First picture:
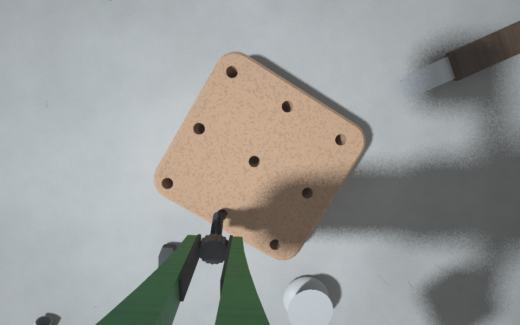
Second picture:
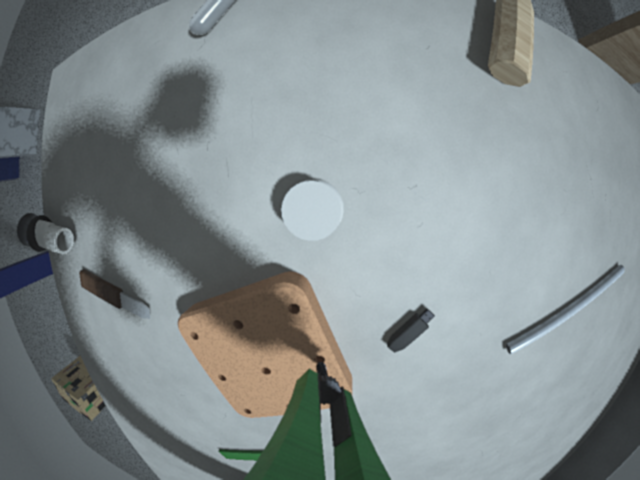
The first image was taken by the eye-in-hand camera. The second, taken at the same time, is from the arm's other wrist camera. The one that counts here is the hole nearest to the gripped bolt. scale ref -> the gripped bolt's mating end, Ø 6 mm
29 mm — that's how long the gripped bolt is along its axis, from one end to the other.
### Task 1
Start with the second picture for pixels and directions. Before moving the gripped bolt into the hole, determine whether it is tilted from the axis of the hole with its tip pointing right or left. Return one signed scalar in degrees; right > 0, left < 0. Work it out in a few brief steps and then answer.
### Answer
Tip at [320, 366]
20 mm back along its center line: [323, 383]
If it were straight, that would be at [317, 390]
The difference has a component of 5.4 px right
At about 2.0 px/mm, that's 5.4 / 2.0 = 2.7 mm
Its back end leans asin(2.7 / 20) = 8° that way, so its tip points left
So: -8

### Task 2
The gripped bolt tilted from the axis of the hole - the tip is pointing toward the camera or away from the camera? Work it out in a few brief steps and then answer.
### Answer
Tip at [320, 366]
20 mm back along its center line: [323, 383]
If it were straight, that would be at [317, 390]
The difference has a component of 7.1 px toward the camera
At about 1.32 px/mm, that's 7.1 / 1.32 = 5.4 mm
Its back end leans asin(5.4 / 20) = 16° that way, so its tip points away from the camera
So: away

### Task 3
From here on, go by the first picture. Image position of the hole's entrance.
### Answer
[222, 214]

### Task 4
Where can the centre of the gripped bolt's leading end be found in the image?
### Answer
[218, 215]

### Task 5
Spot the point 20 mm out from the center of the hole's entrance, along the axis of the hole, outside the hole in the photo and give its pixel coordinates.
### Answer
[218, 226]

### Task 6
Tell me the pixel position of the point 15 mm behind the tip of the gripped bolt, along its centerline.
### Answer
[216, 232]

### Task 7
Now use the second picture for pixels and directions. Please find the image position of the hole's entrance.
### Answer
[319, 359]

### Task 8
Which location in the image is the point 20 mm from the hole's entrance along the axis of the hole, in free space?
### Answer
[316, 383]

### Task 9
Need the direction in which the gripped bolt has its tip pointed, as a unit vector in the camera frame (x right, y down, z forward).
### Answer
[-0.05, 0.01, 1.00]

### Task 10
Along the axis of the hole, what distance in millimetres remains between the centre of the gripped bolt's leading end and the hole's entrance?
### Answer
4.0 mm

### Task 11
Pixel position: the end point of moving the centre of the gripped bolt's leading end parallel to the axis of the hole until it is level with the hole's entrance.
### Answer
[321, 361]

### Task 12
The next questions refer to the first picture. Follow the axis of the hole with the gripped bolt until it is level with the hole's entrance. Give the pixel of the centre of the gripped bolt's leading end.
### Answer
[219, 213]

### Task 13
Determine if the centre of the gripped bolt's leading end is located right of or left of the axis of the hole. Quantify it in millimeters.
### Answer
left, 1.9 mm
